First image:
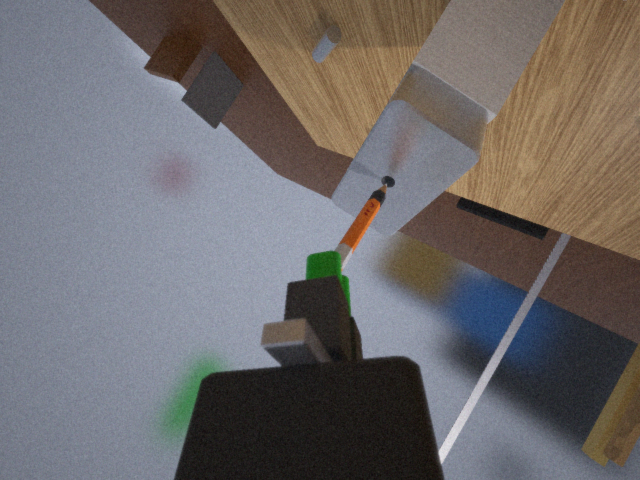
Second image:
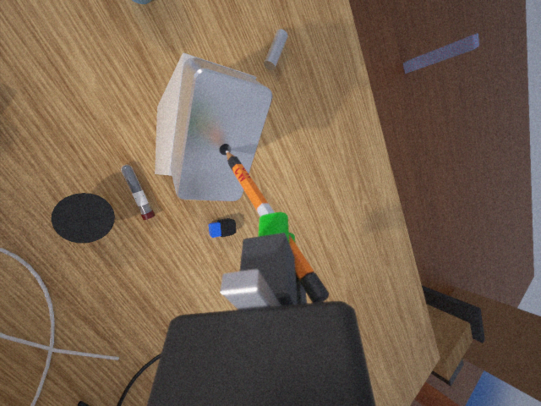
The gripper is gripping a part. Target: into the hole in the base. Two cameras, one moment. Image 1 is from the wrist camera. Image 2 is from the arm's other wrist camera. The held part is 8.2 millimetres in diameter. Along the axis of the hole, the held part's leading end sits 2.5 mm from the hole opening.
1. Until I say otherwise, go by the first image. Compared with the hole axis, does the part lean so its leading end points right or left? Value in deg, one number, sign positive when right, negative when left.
4
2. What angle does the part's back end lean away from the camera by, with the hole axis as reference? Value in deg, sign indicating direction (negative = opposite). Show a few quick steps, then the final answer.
Leading end at [386, 184]
50 mm back along its center line: [354, 235]
If it were straight, that would be at [357, 244]
The difference has a component of 6.3 px closer to the camera
At about 1.12 px/mm, that's 6.3 / 1.12 = 5.6 mm
Its back end leans asin(5.6 / 50) = 6° that way, so its leading end points farther from the camera
Answer: -6
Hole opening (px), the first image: [388, 181]
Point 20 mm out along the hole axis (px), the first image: [377, 203]
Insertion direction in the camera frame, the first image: [0.43, -0.73, 0.53]
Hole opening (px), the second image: [225, 149]
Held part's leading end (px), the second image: [226, 151]
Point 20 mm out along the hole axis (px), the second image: [233, 162]
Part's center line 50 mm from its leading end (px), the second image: [255, 195]
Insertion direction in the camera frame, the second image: [-0.40, -0.58, 0.70]
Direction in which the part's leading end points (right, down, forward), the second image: [-0.45, -0.66, 0.60]
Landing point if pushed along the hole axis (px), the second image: [225, 149]
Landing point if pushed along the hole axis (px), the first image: [387, 181]
